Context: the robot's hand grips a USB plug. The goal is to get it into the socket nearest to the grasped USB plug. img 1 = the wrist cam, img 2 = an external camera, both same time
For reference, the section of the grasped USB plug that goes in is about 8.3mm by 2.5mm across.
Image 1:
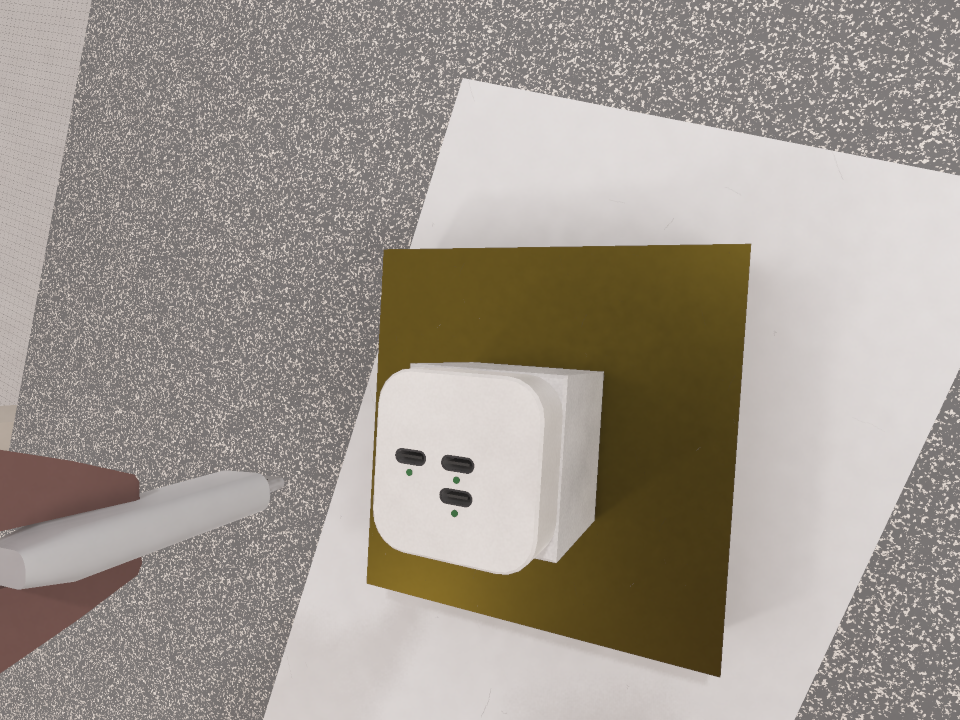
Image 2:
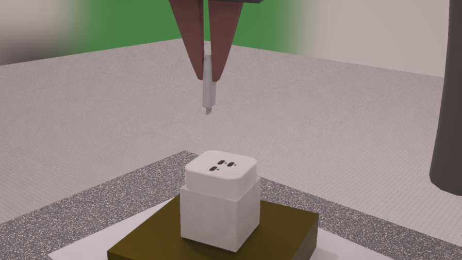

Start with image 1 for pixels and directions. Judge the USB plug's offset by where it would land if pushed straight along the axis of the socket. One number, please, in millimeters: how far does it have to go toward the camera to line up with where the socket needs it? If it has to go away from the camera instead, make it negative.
+3.3 mm
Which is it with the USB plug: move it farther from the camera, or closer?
Move it closer to the camera, 3.3 mm.
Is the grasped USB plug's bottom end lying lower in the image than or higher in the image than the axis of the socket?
Higher
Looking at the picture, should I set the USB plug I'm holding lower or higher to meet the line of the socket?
lower
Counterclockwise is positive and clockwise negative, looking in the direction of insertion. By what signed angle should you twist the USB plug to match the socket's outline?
-4.8°
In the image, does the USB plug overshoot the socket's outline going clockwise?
No.
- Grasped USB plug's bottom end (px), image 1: (270, 481)
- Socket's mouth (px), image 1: (410, 456)
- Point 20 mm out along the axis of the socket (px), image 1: (370, 469)
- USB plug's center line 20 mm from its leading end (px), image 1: (188, 507)
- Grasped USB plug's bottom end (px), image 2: (208, 113)
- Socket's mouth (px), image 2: (213, 168)
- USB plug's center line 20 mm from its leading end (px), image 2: (209, 89)
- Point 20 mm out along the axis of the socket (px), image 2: (213, 146)
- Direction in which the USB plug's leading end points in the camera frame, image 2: [-0.06, 0.93, 0.35]
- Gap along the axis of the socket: 50.4 mm
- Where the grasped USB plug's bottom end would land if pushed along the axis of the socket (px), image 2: (208, 170)
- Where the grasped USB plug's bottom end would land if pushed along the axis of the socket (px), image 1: (397, 447)
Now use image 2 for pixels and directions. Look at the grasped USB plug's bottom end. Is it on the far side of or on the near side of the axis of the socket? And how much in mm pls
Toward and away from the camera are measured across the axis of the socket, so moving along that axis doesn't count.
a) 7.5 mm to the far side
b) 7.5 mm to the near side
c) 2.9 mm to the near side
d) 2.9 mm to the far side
c
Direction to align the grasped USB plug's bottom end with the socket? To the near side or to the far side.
Far side
